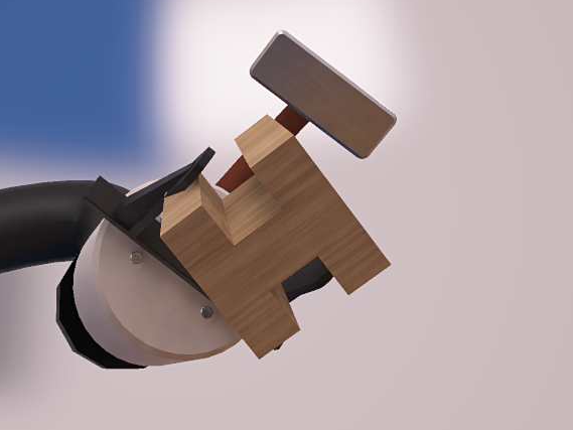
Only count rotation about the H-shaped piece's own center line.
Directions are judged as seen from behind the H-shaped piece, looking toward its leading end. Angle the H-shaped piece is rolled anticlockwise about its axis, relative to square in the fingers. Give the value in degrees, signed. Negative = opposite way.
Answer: 13.9
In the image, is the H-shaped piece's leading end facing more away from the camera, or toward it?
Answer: Toward
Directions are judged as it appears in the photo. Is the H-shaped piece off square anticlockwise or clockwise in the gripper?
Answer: Clockwise
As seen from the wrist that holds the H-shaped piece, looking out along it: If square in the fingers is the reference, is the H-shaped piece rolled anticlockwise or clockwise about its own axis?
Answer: Anticlockwise
